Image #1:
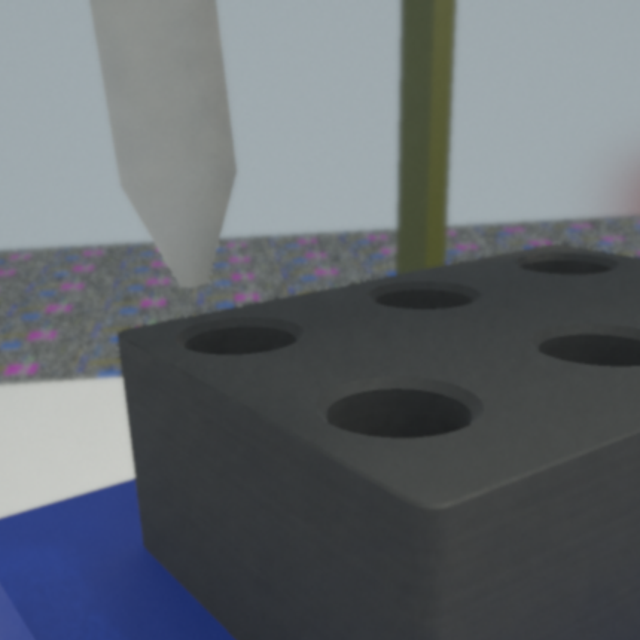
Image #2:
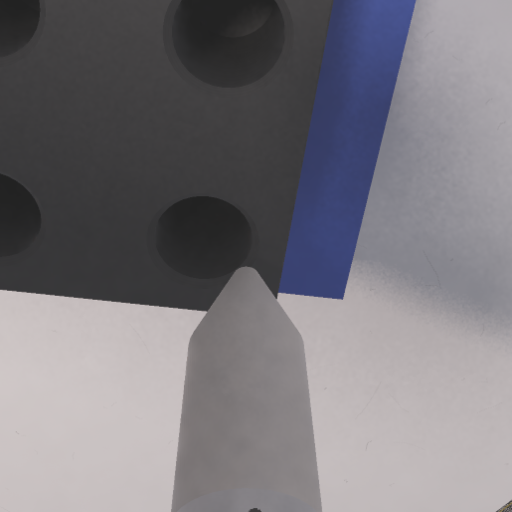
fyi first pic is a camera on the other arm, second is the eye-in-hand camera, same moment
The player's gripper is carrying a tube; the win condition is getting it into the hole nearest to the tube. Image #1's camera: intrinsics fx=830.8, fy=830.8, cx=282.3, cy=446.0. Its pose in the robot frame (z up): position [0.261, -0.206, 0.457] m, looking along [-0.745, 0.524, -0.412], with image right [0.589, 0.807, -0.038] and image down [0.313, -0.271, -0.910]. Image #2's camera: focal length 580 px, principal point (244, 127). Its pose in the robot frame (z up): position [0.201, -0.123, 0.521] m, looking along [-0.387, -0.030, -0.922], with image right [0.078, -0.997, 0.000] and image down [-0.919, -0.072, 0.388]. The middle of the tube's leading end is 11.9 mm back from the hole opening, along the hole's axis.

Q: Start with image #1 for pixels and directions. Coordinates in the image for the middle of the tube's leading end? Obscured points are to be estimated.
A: (194, 284)
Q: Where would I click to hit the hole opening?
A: (240, 334)
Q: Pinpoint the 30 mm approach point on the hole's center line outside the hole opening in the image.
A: (230, 177)
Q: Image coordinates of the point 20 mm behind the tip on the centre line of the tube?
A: (178, 172)
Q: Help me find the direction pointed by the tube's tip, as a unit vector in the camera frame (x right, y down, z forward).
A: [0.11, 0.94, 0.33]
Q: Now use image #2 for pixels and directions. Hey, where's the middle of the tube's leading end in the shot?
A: (246, 276)
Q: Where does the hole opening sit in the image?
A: (203, 242)
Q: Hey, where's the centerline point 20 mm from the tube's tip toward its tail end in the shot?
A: (246, 355)
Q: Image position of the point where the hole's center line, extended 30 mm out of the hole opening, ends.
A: (191, 338)
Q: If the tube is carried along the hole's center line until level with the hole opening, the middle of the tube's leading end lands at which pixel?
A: (245, 243)
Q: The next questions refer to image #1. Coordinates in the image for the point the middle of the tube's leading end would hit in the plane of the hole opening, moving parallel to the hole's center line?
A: (199, 345)
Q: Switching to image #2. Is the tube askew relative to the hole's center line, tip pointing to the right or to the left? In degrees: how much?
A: 0°
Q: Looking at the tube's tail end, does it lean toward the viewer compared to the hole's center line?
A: no
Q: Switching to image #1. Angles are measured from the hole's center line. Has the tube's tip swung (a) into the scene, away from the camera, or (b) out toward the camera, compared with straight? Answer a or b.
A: b
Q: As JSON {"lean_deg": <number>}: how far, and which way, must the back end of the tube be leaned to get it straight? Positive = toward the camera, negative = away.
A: {"lean_deg": 5}
